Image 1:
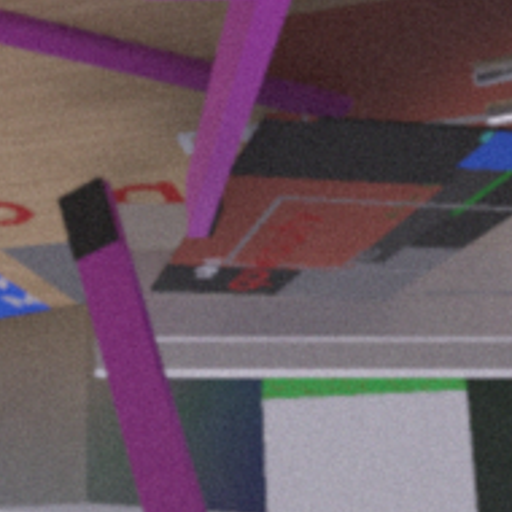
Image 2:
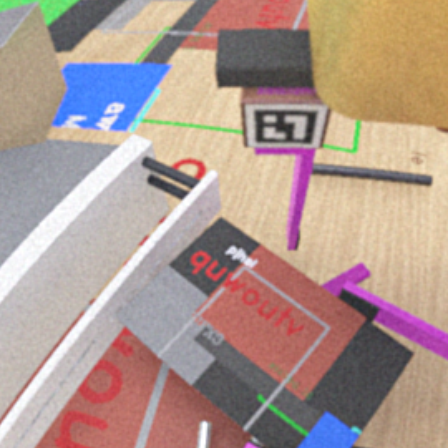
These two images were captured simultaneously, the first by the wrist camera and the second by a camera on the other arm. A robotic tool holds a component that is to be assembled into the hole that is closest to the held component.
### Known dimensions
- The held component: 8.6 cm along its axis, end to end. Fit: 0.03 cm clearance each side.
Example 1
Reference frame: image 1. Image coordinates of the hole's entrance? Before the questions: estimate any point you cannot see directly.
(273, 294)

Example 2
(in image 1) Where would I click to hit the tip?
(269, 294)

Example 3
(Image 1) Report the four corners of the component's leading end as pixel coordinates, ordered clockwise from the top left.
(156, 288), (379, 296), (379, 300), (156, 291)

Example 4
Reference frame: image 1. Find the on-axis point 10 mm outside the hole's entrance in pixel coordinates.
(281, 282)

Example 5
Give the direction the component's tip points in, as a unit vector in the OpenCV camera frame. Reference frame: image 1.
[-0.13, 0.26, 0.96]

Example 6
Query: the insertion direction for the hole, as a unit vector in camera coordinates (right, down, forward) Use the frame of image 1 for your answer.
[0.00, 0.23, 0.97]

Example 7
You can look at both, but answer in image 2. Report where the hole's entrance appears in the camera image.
(157, 262)

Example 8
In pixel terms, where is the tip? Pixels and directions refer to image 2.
(169, 263)

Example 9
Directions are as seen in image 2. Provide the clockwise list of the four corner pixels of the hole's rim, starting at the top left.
(200, 211), (200, 214), (111, 320), (110, 318)

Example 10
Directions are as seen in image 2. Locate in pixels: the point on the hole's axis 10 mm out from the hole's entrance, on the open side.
(179, 275)

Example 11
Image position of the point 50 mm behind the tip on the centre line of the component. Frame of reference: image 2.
(280, 350)

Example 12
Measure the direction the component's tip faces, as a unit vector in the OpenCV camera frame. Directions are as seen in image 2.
[-0.78, -0.57, 0.28]

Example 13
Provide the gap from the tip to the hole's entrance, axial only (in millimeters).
5 mm

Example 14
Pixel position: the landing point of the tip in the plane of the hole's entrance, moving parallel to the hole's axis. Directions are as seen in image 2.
(159, 257)

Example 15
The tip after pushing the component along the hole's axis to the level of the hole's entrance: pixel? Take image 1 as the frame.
(266, 299)

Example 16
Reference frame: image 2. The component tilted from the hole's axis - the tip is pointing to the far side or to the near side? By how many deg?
far side, 1.3°

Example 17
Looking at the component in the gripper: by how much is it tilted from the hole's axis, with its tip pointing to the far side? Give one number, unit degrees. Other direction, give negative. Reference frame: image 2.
1.3

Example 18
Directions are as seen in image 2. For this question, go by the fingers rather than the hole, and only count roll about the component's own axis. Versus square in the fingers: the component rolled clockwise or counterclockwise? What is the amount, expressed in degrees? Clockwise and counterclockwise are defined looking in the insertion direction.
counterclockwise, 0.1°

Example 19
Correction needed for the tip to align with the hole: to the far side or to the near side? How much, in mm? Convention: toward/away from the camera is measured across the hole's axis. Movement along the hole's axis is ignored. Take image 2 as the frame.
0 mm

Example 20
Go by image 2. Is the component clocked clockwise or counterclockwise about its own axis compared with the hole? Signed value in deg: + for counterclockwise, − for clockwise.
0.0

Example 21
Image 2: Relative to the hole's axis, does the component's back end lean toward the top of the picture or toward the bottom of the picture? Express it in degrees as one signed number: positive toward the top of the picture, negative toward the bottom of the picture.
-7.7

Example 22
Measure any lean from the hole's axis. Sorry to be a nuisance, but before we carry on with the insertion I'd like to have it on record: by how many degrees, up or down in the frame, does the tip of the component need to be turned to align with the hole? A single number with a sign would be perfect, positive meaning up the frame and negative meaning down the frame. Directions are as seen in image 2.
-7.7°

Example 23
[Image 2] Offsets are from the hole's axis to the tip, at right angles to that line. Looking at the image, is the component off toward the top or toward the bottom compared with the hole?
It's off toward the top of the image.

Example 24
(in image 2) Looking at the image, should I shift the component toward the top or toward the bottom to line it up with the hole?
Shift it toward the bottom of the image.

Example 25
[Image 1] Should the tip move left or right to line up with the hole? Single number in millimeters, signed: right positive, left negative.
2
